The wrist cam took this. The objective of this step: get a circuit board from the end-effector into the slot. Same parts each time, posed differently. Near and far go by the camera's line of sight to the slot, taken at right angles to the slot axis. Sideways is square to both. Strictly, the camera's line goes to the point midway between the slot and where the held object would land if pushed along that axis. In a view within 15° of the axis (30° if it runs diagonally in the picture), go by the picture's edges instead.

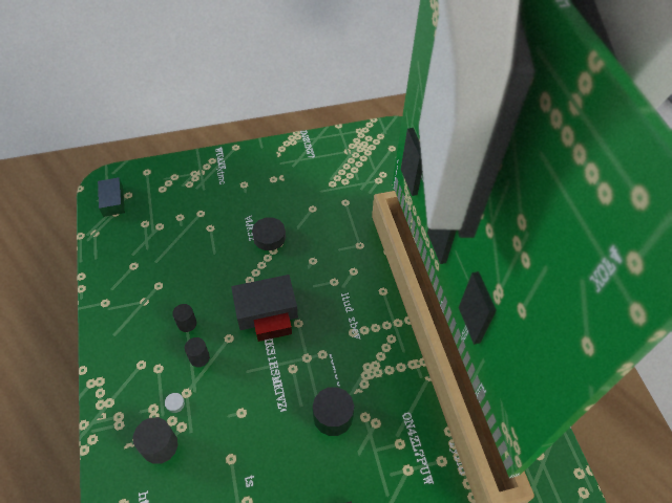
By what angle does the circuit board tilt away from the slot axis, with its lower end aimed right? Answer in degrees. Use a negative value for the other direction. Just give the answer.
-1
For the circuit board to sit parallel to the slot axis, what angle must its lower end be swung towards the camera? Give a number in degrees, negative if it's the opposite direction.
0
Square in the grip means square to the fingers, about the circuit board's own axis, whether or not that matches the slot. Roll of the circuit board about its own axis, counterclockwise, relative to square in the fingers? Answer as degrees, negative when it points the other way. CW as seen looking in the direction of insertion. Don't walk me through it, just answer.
15
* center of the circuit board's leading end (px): (446, 308)

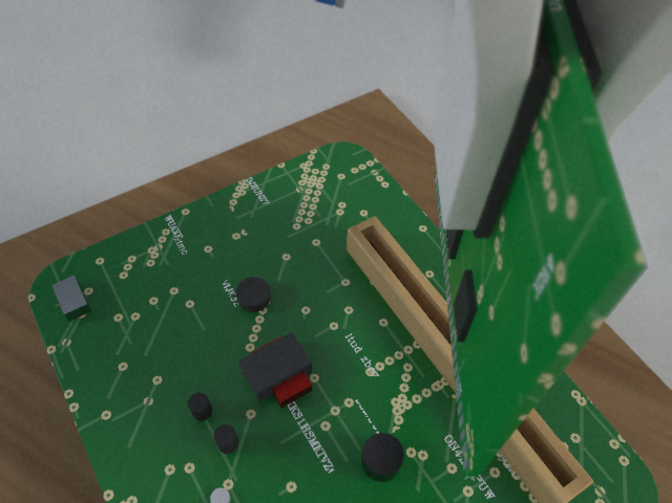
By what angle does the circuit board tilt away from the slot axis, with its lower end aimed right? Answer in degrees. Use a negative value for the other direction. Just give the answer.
1
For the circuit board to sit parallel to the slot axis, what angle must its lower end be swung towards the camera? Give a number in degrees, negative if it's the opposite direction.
2
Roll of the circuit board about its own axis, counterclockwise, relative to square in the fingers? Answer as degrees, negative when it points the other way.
0
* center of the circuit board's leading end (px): (451, 305)

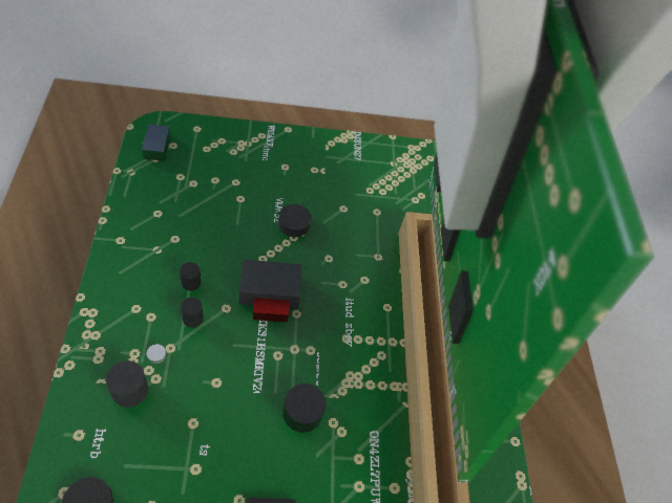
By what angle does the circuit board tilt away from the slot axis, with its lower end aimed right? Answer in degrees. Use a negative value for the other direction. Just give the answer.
6
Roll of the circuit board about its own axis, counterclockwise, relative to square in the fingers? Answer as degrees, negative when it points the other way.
0
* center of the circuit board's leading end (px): (445, 308)

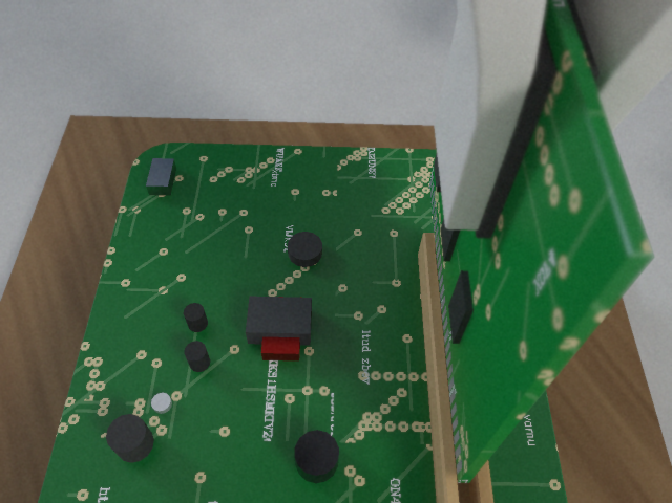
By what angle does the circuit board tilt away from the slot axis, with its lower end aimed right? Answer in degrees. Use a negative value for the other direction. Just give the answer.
0
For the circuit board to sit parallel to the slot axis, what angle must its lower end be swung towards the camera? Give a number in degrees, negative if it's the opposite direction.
0
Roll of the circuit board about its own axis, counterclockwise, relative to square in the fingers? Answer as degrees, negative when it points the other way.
0
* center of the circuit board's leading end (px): (445, 308)

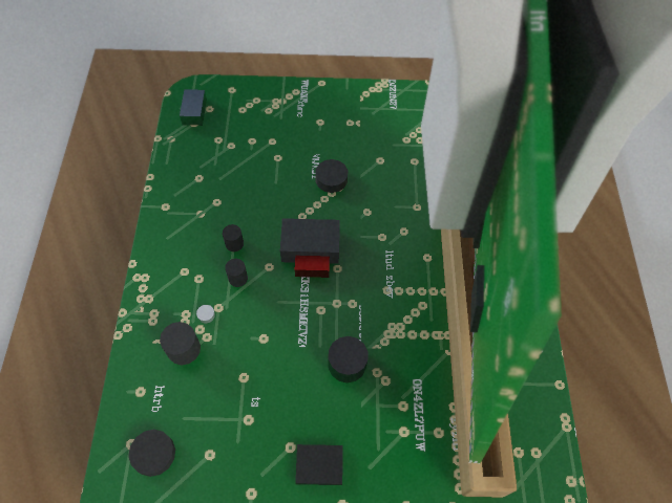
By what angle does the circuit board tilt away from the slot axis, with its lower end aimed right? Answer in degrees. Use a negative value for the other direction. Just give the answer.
7
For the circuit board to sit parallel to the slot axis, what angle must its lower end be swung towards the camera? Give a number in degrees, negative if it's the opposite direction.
4
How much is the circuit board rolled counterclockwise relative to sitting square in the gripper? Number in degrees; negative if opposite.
-7
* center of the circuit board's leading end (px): (478, 291)

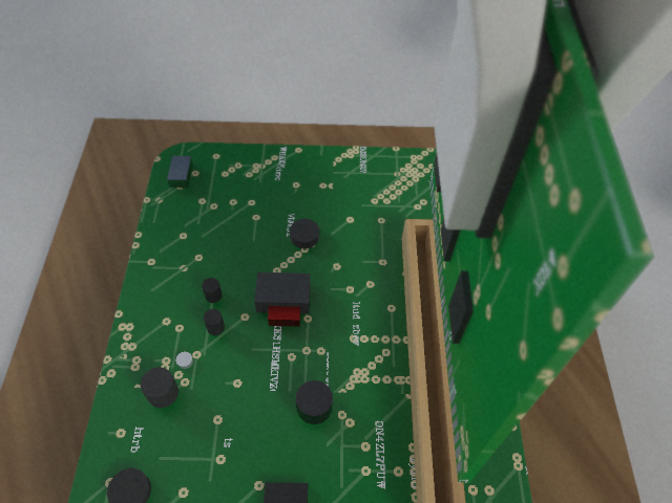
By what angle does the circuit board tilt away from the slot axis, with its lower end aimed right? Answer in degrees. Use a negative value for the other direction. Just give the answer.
0
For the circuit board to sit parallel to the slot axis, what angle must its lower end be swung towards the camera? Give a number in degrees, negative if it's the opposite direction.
0
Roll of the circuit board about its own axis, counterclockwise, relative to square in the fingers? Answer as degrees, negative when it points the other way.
0
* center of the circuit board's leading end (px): (445, 308)

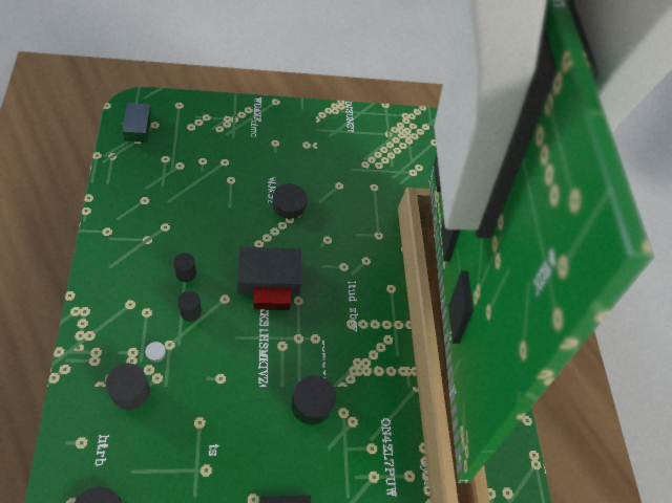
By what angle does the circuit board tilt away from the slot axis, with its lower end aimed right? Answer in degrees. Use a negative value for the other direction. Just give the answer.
7
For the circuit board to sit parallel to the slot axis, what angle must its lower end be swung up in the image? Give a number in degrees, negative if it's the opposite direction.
4
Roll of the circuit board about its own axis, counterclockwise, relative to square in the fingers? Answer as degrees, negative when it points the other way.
0
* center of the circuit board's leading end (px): (445, 308)

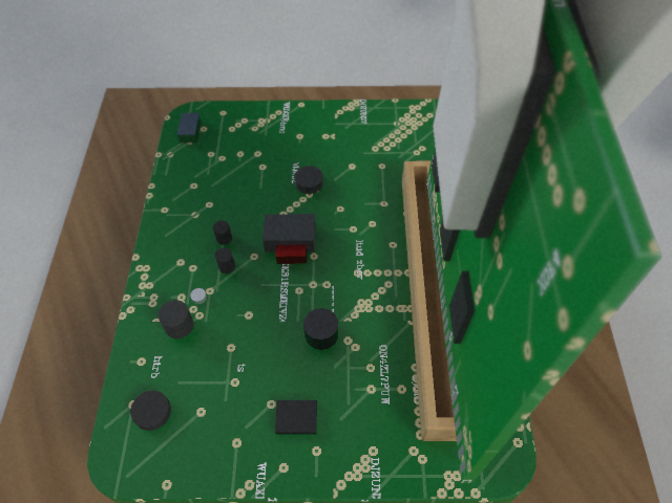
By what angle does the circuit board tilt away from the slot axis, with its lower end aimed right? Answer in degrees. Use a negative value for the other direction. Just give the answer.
-2
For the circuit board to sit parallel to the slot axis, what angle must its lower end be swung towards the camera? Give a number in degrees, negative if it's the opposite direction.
-1
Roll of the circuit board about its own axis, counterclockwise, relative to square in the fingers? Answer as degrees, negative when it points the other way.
1
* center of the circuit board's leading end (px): (445, 308)
